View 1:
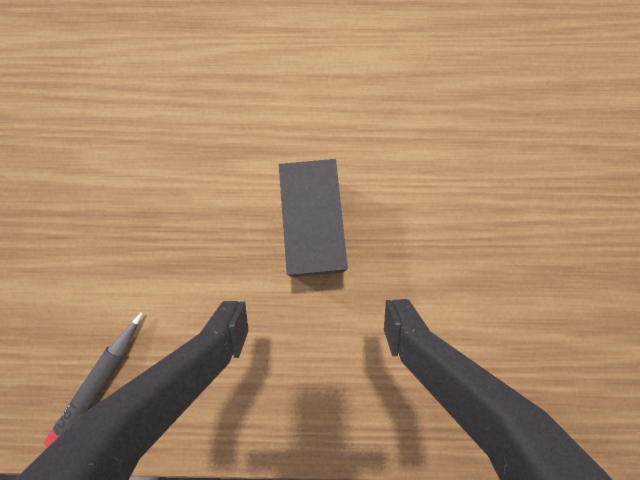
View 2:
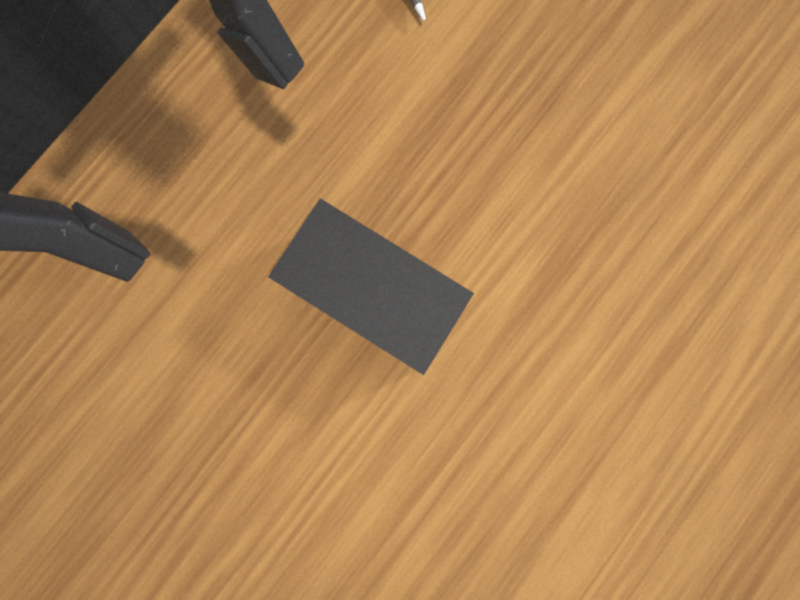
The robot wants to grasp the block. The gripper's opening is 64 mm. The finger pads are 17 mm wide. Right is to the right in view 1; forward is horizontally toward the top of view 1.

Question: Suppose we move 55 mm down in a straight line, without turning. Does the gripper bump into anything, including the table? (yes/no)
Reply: no
